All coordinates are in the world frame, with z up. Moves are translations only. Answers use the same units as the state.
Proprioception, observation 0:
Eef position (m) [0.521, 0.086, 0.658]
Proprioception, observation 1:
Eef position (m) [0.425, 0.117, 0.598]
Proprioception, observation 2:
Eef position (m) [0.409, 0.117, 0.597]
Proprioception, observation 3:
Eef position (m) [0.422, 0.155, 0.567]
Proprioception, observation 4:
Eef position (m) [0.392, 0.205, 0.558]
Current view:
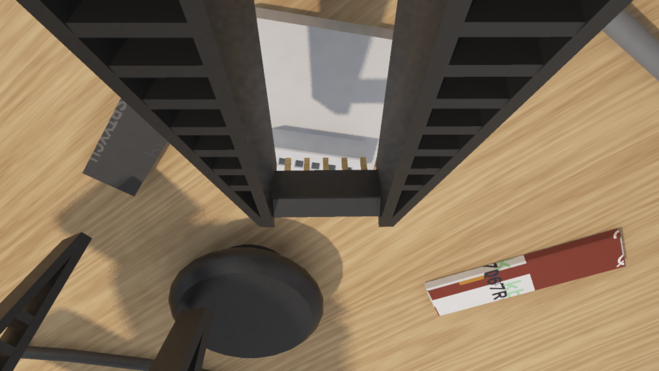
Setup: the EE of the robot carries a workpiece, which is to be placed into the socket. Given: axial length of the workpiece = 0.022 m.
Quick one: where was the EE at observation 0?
[0.521, 0.086, 0.658]
